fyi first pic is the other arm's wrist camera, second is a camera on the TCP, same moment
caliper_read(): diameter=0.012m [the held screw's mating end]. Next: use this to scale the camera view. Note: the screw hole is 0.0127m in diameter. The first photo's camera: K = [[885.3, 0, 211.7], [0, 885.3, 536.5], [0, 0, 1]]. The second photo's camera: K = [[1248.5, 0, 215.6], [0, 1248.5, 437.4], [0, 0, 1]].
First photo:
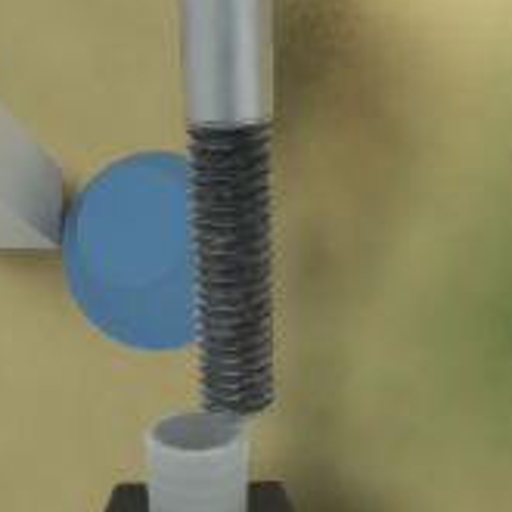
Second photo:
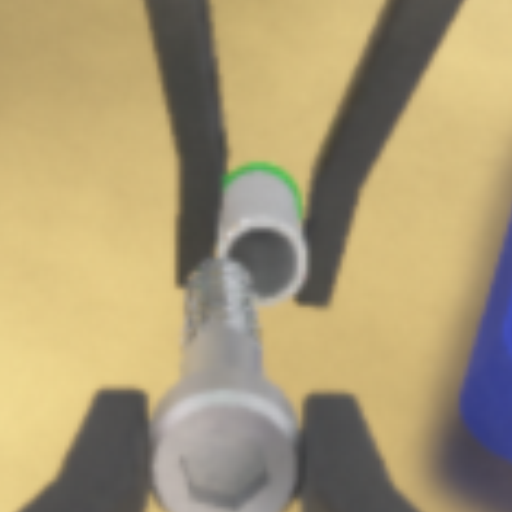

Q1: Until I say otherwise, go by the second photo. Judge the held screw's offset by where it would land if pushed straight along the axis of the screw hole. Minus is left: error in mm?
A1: -7.1 mm
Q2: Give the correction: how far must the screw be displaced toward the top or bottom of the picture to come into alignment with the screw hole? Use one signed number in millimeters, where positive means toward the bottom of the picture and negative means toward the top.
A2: -4.6 mm
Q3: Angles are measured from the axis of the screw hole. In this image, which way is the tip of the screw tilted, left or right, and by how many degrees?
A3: Left, 2 degrees
